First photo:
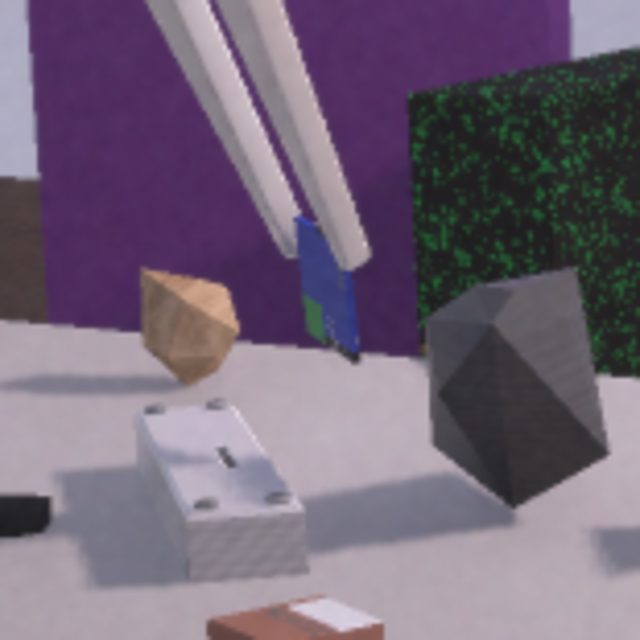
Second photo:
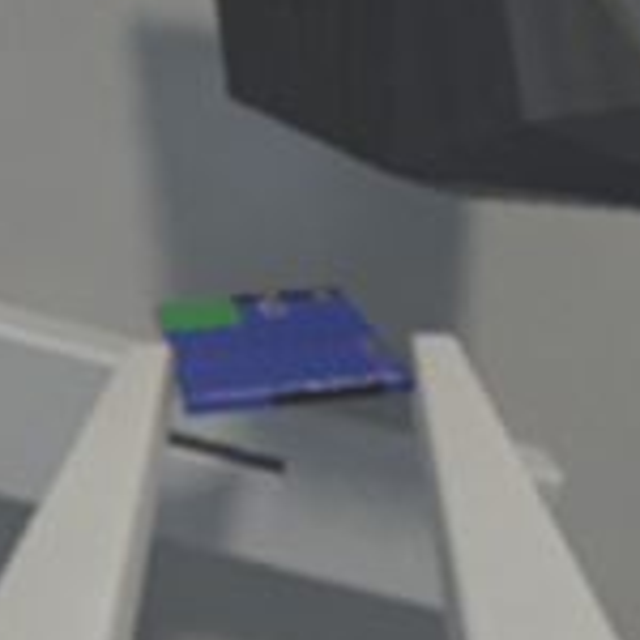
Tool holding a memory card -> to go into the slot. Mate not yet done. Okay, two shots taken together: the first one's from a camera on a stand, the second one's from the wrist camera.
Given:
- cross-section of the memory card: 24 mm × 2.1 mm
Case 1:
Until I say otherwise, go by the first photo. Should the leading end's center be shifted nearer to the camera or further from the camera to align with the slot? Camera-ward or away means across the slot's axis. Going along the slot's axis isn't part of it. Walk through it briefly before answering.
The first photo: leading end at (334,347), slot at (226,455)
The second photo: leading end at (247,301), slot at (208,450)
Let g be the gap along the axis, d the offset away from the first photo's camera, and s the offset to the right in the first photo
s ≈ 28.3 mm
In the first photo it looks 25.7 mm out along the axis: 0.97 g + 0.23 d = 25.7
In the second photo it looks -0.1 mm across the axis (right is positive): -0.99 d + 0.14 s = -0.1
Solving: g = 25.5 mm, d = 4.1 mm
Final answer: Nearer
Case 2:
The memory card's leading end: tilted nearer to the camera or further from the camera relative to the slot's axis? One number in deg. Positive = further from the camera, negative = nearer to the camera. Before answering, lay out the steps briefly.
If it were straight, the memory card would be seen about 79° from end-on
It's seen about 64° from end-on
Its rear end leans 79 - 64 = 15° nearer to the camera, so its leading end points further from the camera
Final answer: 15
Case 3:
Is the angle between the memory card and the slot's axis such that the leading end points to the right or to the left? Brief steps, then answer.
Leading end at (334,347)
30 mm back along its center line: (321,238)
If it were straight, that would be at (327,229)
The difference has a component of 7.6 px to the left
At about 4.08 px/mm, that's 7.6 / 4.08 = 1.9 mm
Its rear end leans asin(1.9 / 30) = 4° that way, so its leading end points to the right
Final answer: Right
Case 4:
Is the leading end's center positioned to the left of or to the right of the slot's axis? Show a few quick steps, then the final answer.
Leading end at (334,347), slot at (226,455)
Gap along the axis ≈ 25.6 mm
Pushed straight in, it lands at (339,446)
Its miss has a component of 113.7 px to the right
Scale that way ≈ 4.01 px/mm
Offset = 113.7 / 4.01 = 28.4 mm
Final answer: Right
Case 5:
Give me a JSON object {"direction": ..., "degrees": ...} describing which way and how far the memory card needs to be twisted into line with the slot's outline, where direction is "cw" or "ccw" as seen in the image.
{"direction": "cw", "degrees": 18}
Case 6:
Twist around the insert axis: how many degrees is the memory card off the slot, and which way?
18°, counterclockwise
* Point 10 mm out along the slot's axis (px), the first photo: (224,417)
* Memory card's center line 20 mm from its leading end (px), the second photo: (278,355)
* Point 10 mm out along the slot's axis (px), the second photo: (203,469)
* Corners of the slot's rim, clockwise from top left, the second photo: (136,423), (285,462), (281,477), (132,438)
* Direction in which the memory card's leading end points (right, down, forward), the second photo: [-0.22, -0.29, 0.93]
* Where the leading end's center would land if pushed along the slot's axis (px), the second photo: (254,277)
